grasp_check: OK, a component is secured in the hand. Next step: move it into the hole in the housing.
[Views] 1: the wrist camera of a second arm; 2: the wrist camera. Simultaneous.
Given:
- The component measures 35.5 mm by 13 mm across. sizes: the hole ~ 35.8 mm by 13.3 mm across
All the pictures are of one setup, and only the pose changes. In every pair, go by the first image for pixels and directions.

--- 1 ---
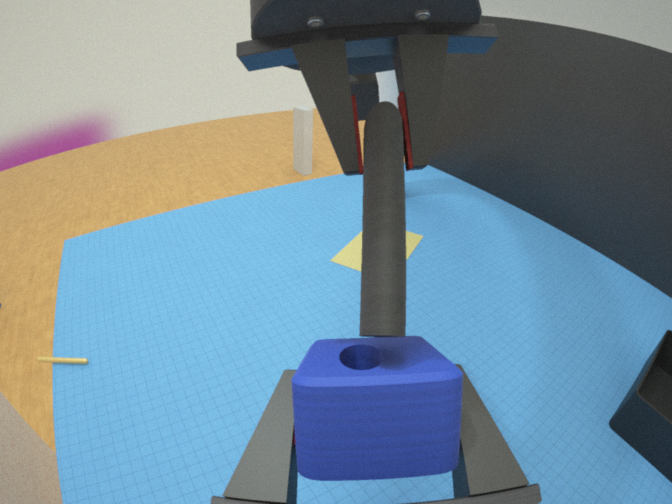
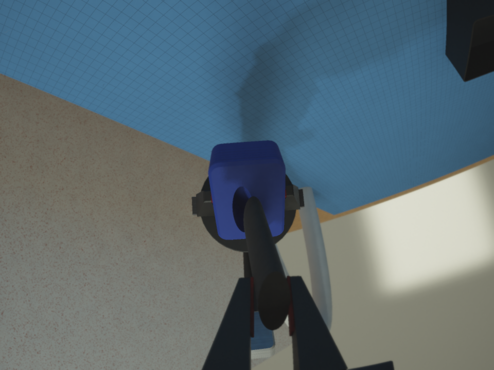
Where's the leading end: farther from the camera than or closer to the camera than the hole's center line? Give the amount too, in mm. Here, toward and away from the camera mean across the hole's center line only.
closer, 4.5 mm
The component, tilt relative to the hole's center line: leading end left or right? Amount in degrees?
left, 3°
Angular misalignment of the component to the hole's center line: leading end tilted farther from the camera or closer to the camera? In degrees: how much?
closer, 11°
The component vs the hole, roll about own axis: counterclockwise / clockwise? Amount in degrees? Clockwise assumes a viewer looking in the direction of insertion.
clockwise, 1°
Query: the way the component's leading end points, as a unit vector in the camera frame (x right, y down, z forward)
[-0.04, 0.97, -0.24]

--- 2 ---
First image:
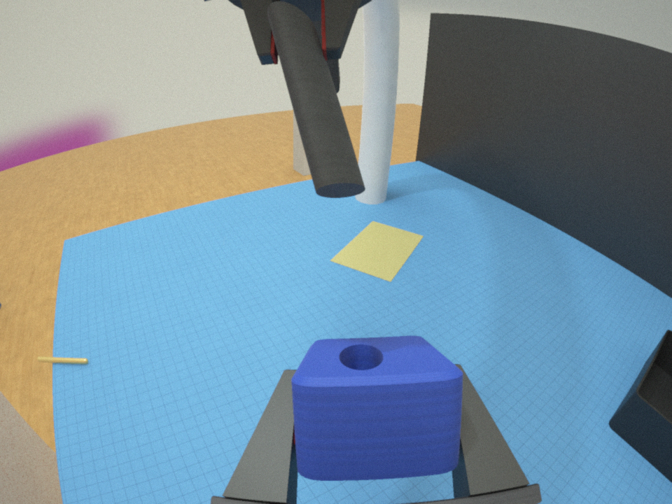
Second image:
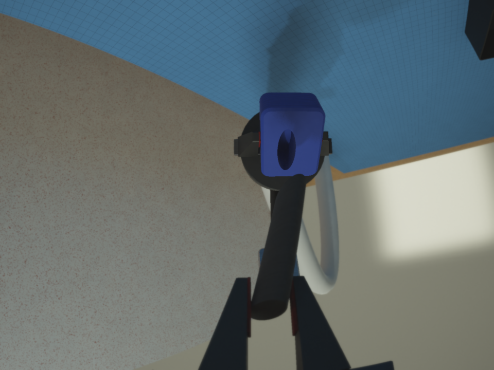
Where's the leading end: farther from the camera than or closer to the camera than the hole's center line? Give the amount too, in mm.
farther, 5.8 mm
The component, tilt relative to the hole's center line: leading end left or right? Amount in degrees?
right, 13°
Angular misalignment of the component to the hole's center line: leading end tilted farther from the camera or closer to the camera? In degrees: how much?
farther, 4°
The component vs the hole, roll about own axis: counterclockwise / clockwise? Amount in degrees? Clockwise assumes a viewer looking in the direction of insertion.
clockwise, 17°
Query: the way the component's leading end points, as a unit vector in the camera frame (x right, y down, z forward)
[0.26, 0.96, -0.01]

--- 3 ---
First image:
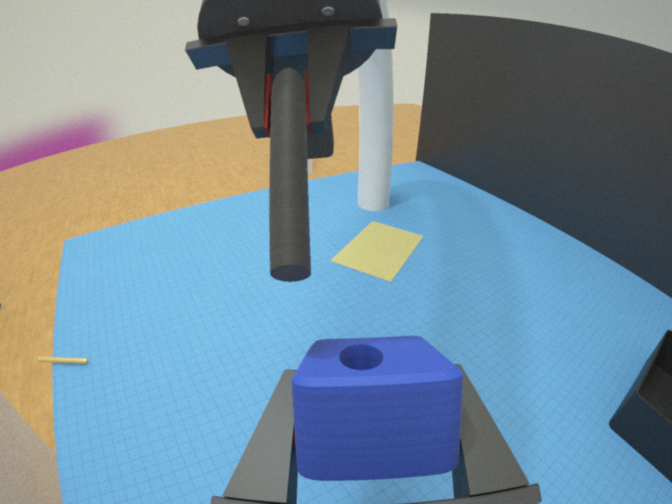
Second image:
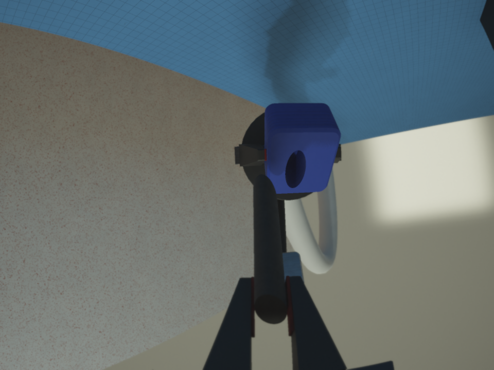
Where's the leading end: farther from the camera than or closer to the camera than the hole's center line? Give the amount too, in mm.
farther, 6.8 mm
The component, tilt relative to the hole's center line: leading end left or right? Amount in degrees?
right, 1°
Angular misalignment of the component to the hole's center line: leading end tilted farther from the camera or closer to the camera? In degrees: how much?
closer, 8°
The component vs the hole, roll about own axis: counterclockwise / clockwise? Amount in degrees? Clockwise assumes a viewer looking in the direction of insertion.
counterclockwise, 8°
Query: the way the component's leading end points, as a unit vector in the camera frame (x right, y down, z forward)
[0.05, 0.98, -0.21]

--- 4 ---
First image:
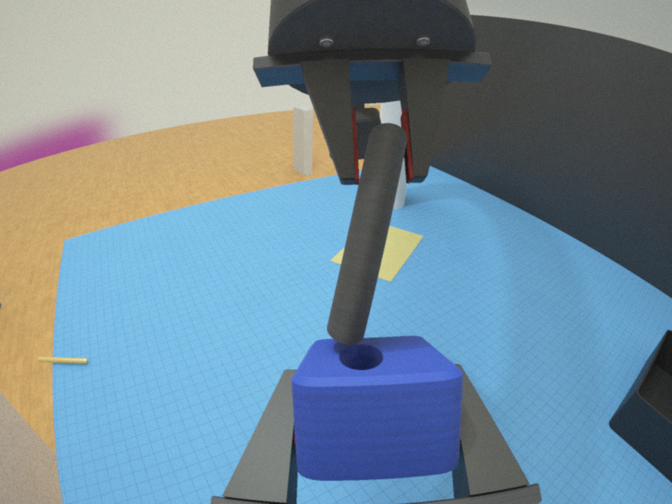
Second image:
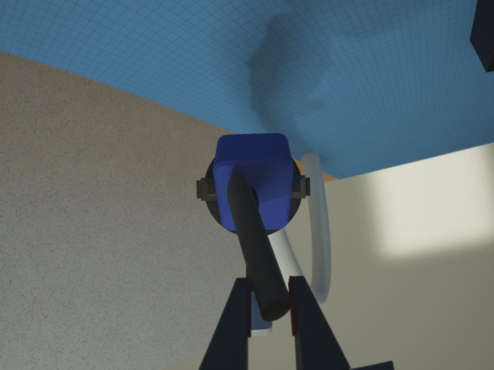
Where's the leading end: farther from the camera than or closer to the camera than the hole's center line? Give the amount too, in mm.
farther, 15.1 mm
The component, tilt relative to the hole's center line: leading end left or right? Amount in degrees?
left, 15°
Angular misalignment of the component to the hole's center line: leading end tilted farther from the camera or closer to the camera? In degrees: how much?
farther, 5°
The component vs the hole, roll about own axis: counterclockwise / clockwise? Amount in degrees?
0°
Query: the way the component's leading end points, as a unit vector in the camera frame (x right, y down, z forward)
[-0.22, 0.98, 0.03]
